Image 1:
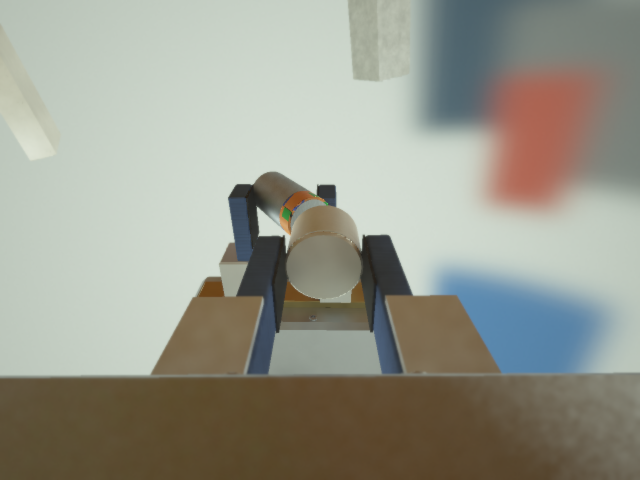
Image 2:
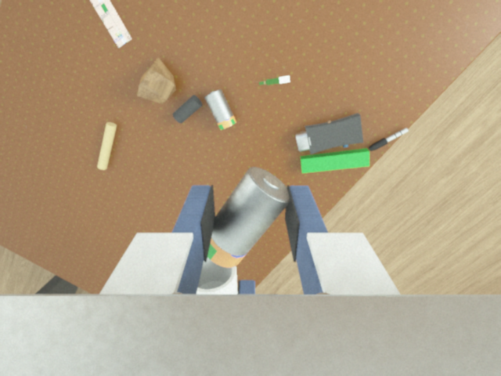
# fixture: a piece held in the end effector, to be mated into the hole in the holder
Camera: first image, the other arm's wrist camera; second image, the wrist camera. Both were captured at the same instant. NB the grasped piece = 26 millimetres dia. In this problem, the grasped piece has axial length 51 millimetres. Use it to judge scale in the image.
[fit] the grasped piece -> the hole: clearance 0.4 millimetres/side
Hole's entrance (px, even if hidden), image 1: (324, 236)
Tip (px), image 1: (310, 220)
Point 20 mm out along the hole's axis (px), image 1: (325, 218)
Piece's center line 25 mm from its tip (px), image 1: (288, 204)
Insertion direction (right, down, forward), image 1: [-0.02, 0.46, -0.89]
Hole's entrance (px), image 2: (210, 270)
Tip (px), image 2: (220, 248)
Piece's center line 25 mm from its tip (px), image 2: (243, 218)
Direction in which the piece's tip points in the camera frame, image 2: [-0.54, 0.73, 0.41]
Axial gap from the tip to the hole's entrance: 18.3 mm
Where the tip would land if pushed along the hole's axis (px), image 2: (222, 271)
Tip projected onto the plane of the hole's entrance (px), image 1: (308, 236)
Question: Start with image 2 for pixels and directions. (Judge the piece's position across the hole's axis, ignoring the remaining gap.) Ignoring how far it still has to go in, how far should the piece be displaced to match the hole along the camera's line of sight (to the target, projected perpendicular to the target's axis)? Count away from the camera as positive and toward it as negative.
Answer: +1.8 mm
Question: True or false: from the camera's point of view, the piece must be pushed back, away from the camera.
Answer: True
